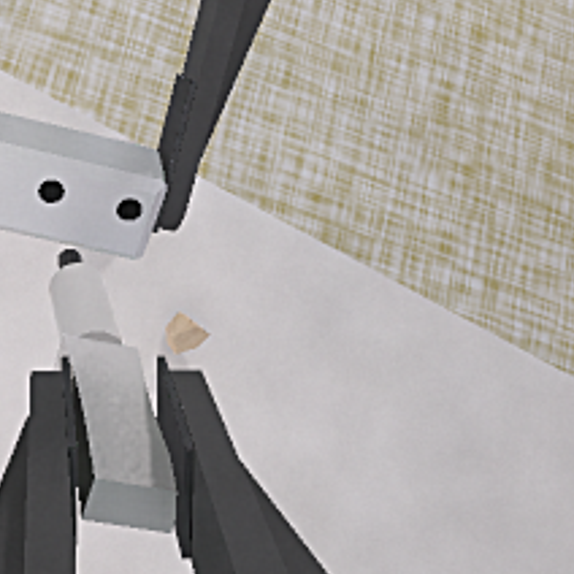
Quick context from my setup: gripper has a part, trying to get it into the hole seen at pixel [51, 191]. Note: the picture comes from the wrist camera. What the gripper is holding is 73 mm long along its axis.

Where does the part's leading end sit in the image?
(69, 258)
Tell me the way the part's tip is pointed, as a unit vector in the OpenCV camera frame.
[-0.09, -0.38, 0.92]
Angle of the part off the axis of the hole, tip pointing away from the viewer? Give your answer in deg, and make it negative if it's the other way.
4
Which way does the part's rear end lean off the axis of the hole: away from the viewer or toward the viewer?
toward
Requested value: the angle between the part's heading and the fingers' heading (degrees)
12°
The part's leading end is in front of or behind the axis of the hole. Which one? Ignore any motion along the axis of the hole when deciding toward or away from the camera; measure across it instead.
behind
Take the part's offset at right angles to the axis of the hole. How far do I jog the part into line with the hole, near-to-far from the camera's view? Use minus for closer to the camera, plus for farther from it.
-7.3 mm
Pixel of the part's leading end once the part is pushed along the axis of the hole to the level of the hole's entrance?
(67, 222)
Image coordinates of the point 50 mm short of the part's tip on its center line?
(107, 406)
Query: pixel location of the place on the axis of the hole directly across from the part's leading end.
(52, 226)
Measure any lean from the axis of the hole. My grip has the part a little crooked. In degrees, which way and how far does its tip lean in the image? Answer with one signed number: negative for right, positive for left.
5°
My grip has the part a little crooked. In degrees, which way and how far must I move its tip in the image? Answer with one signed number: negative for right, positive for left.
-5°
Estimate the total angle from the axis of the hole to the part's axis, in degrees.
7°
